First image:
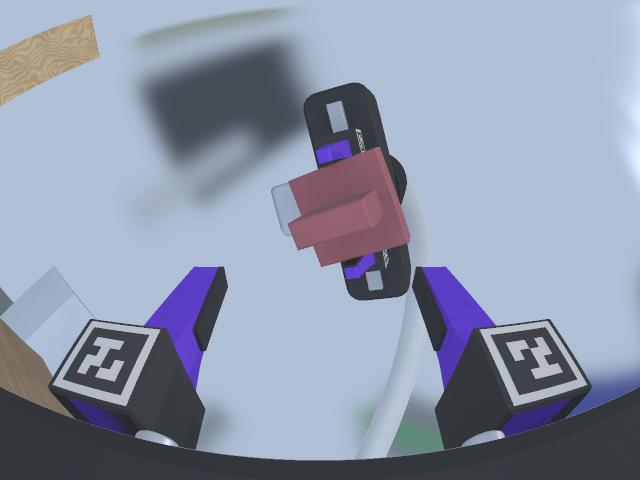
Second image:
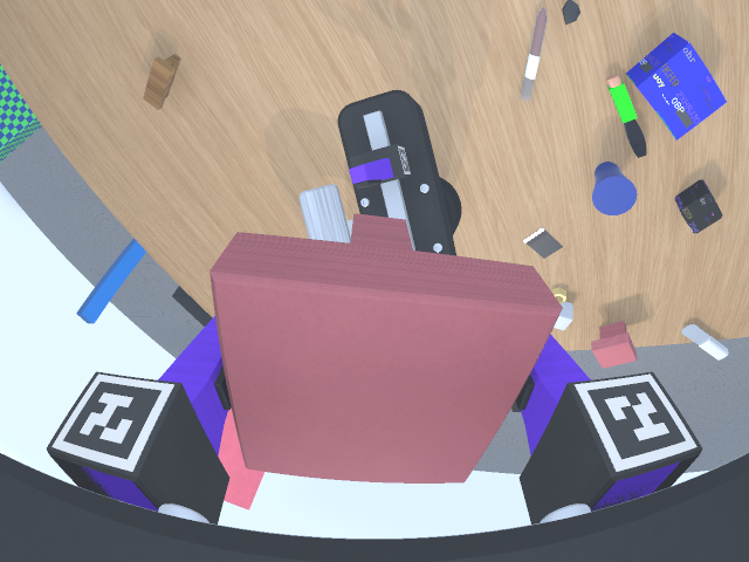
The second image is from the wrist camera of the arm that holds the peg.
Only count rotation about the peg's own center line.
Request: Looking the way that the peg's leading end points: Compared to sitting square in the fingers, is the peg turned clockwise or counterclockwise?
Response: Clockwise
